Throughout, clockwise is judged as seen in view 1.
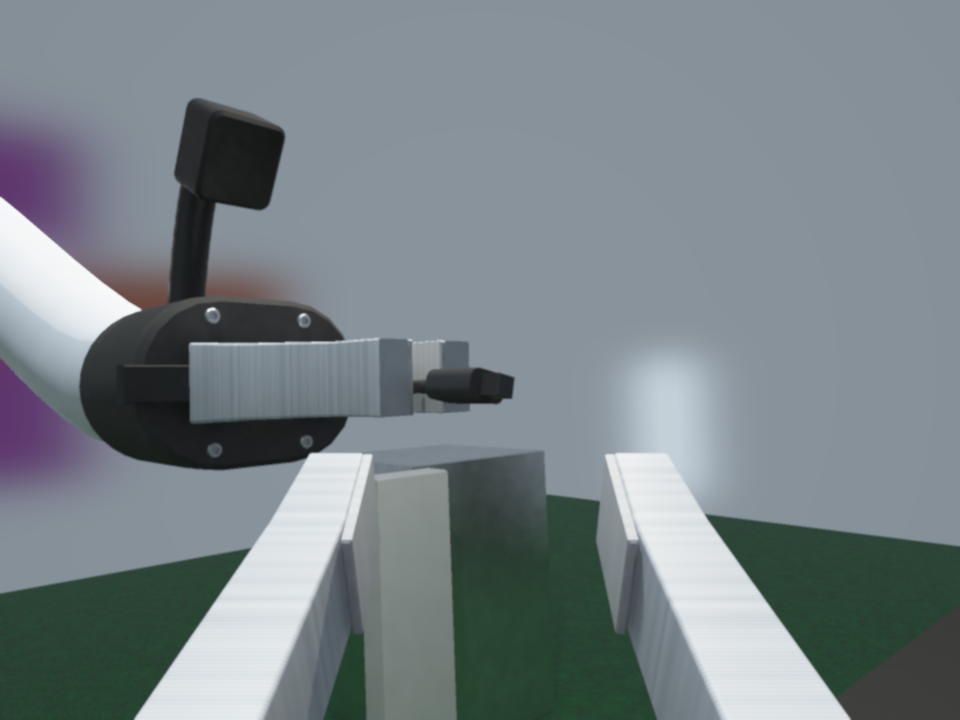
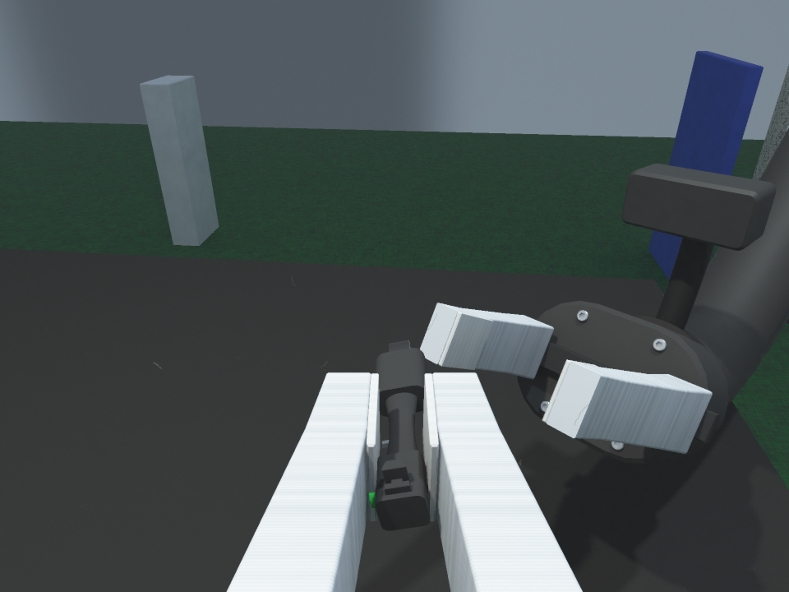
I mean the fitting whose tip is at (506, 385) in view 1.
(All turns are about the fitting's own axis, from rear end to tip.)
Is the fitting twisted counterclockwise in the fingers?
no
